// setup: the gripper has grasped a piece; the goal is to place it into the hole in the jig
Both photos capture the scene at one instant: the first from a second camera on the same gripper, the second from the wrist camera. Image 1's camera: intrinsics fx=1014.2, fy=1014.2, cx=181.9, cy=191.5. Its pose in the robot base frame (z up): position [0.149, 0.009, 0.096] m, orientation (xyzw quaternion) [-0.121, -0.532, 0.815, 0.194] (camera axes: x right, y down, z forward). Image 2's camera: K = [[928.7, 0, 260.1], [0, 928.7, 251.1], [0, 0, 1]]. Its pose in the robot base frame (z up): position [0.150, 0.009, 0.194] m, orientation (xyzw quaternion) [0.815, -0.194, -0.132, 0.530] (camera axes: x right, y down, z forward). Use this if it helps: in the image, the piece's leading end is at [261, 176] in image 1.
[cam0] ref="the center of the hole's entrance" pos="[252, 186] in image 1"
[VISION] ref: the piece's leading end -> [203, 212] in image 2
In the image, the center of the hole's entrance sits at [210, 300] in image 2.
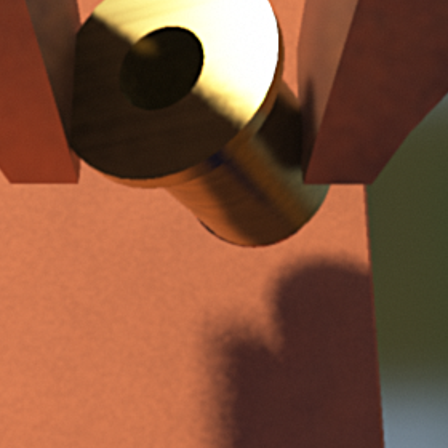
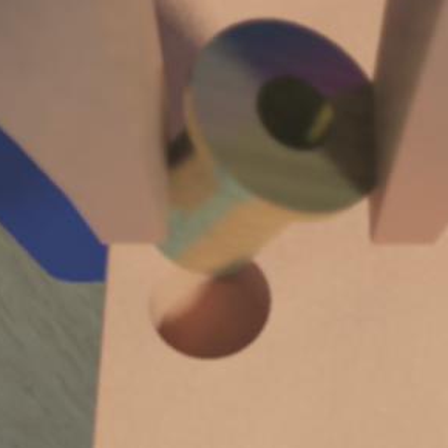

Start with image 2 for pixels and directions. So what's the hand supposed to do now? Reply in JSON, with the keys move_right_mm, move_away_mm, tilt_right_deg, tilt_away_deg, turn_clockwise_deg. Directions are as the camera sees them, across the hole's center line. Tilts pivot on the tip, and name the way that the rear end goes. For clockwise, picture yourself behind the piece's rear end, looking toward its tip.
{"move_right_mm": -0.9, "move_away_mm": -5.6, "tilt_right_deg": -24, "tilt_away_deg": 5, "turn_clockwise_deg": 0}
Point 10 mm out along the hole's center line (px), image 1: [257, 151]
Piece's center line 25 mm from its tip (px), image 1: [163, 68]
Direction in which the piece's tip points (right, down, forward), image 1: [0.42, 0.37, 0.83]
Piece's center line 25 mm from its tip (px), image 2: [293, 114]
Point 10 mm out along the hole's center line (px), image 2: [205, 272]
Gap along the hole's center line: 15 mm
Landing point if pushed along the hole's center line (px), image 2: [210, 262]
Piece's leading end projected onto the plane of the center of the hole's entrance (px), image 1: [253, 227]
